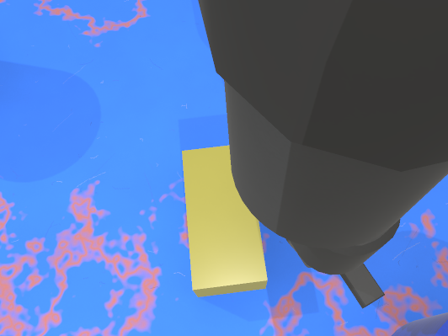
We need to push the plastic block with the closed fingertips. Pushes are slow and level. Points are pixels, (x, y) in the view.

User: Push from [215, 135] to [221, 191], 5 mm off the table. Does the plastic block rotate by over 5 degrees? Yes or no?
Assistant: No
